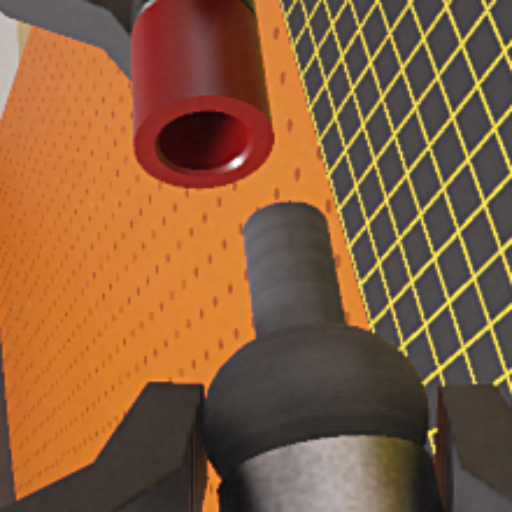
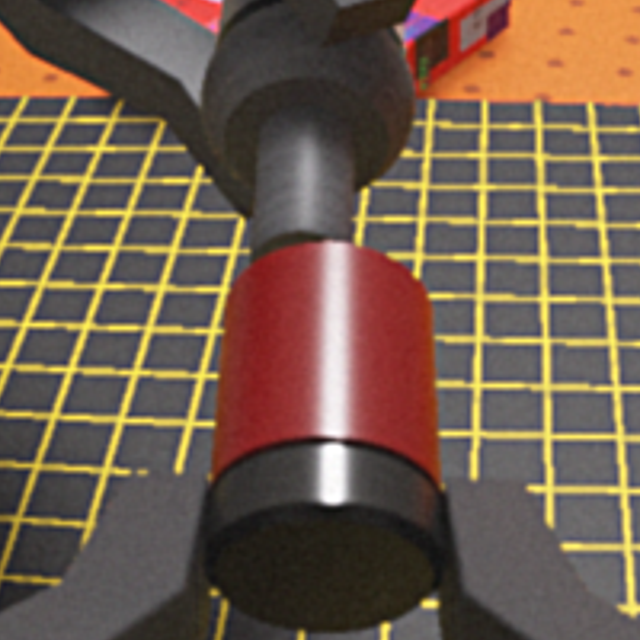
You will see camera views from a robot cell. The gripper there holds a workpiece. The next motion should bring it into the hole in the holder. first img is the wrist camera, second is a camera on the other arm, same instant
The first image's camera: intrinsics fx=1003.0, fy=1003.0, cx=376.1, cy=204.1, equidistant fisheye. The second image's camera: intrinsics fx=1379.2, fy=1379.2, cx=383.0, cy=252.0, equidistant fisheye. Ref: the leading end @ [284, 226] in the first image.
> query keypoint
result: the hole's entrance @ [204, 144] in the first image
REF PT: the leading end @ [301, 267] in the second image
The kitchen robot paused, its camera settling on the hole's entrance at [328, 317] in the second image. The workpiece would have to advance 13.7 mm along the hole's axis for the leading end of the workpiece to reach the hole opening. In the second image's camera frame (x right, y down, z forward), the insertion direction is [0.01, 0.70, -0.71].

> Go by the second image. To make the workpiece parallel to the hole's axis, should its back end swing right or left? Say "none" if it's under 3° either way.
none

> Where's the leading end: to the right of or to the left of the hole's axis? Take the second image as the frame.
left

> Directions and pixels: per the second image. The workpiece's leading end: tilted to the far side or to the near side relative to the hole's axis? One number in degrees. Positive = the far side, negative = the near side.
0

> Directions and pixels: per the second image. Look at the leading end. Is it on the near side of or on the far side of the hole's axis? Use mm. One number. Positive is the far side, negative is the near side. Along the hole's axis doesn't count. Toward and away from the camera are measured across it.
8.0

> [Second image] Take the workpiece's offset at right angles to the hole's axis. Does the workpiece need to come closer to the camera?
Yes.
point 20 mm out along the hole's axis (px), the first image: [217, 281]
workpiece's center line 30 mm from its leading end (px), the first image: [323, 468]
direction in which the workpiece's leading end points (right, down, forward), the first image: [-0.17, -0.79, 0.59]
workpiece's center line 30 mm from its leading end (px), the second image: [309, 73]
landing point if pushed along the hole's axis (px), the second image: [296, 378]
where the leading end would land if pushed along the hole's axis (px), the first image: [271, 136]
